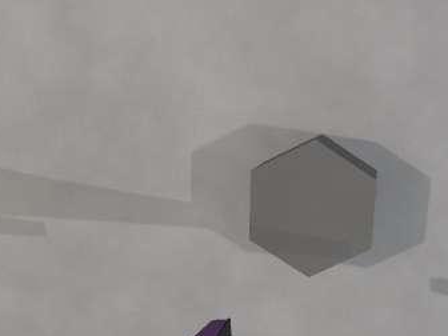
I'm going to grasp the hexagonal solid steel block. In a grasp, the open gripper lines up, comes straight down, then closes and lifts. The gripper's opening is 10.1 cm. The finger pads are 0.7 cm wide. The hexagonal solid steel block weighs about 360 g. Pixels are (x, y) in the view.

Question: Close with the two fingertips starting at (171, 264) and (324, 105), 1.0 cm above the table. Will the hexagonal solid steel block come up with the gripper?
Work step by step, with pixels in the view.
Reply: Way in: clear.
The fingers overlap it by 1.0 cm from their tips.
They only catch its edge, so the first finger pushes it aside.
Answer: No
